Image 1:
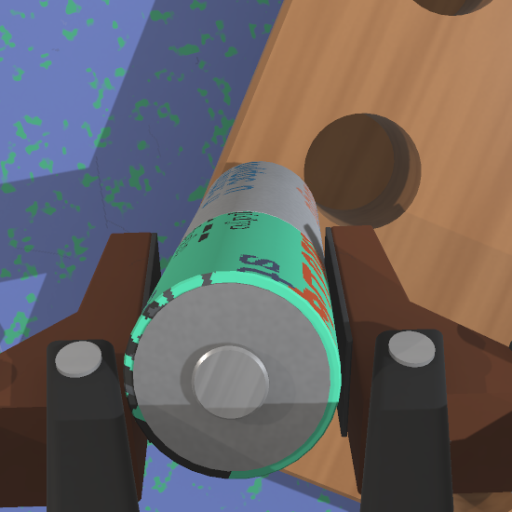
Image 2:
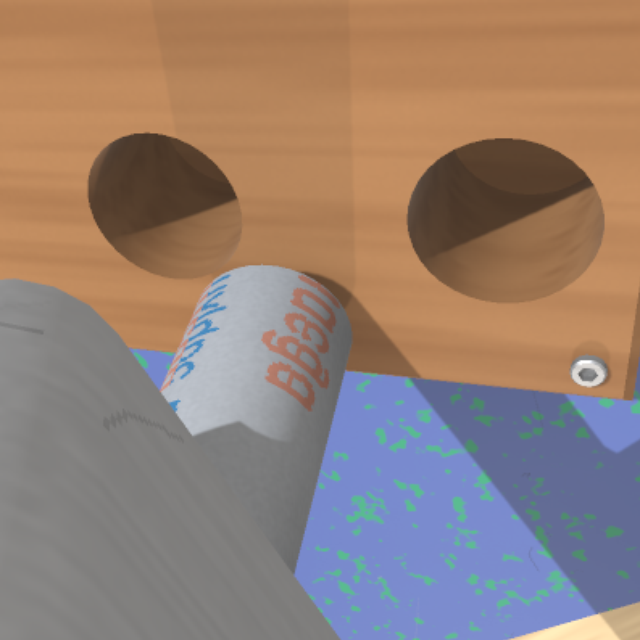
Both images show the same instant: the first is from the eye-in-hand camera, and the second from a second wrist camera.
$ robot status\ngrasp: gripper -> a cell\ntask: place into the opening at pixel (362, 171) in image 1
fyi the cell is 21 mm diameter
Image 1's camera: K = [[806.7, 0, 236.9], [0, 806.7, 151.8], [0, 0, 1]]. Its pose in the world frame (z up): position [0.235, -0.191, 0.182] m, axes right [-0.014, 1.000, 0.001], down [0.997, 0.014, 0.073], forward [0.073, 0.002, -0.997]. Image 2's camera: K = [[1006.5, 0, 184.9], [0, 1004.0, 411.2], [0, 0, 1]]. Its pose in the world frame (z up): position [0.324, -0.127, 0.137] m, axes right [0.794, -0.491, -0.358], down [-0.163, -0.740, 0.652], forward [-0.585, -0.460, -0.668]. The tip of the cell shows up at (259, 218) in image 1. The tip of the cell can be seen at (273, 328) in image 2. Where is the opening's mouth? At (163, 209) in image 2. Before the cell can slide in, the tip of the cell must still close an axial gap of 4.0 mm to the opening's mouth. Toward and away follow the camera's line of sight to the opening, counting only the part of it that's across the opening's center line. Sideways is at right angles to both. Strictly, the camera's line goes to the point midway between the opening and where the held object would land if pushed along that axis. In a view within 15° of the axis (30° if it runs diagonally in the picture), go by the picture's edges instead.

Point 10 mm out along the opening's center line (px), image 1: (371, 177)
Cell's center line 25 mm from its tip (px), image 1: (253, 254)
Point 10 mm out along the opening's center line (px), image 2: (133, 251)
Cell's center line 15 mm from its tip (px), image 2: (247, 405)
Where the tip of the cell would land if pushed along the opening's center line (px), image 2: (282, 310)
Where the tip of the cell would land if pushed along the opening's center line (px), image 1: (258, 214)

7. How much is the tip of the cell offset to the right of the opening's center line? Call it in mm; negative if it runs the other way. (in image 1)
-19.2

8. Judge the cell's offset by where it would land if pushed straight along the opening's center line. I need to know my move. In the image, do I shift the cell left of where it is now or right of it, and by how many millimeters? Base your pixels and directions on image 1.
Right of it, 19.2 mm

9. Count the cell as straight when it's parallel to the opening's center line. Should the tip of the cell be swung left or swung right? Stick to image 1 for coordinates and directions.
It should be swung left.

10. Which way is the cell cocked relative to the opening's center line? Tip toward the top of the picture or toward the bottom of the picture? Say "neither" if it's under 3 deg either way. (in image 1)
Up

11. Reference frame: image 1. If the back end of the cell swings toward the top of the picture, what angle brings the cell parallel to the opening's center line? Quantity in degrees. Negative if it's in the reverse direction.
4

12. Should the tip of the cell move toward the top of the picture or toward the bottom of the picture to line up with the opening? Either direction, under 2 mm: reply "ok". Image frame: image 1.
Up

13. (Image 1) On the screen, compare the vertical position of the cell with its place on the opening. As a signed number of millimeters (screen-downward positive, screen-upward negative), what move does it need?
-8.0 mm
